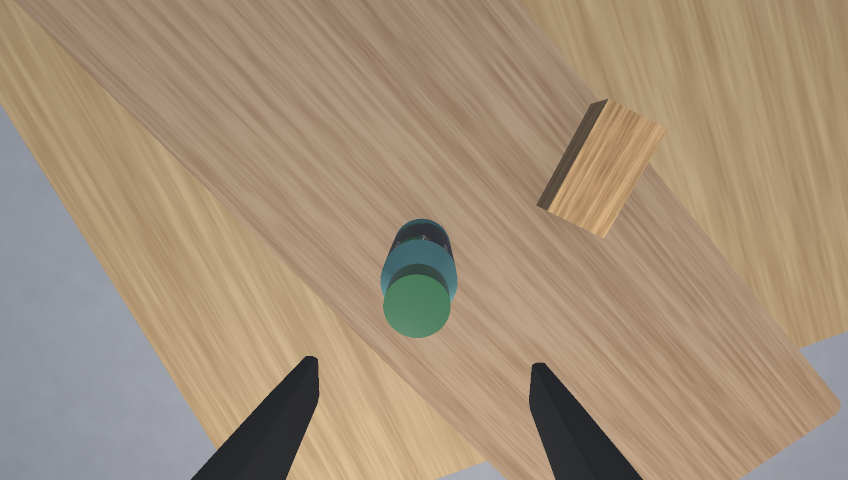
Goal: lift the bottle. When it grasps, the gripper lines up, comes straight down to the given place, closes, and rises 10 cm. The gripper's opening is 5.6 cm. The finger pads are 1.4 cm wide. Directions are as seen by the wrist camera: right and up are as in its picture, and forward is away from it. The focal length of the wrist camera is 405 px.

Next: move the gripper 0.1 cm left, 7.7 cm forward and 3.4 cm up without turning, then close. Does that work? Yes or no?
No
